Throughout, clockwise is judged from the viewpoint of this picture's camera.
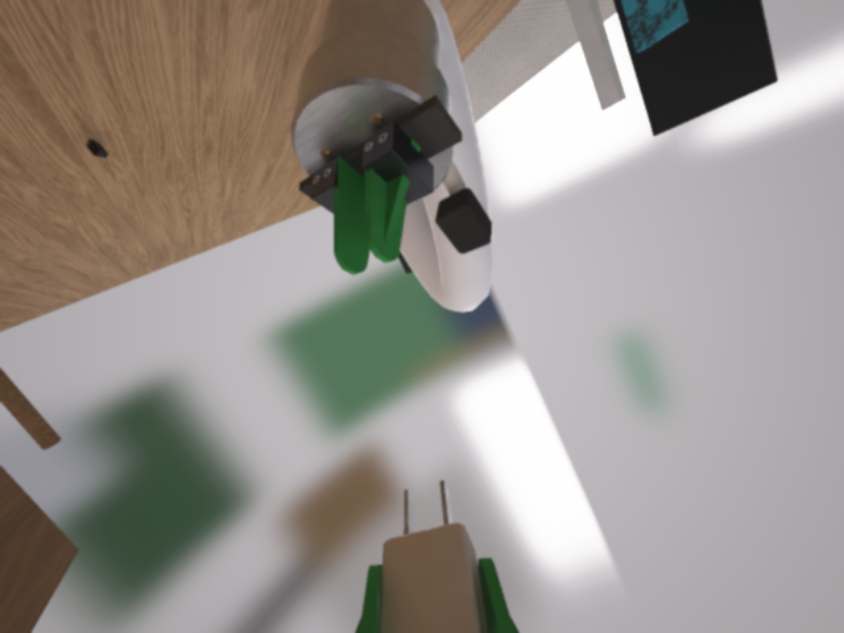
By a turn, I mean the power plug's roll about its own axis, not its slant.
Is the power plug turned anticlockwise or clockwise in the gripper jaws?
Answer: anticlockwise
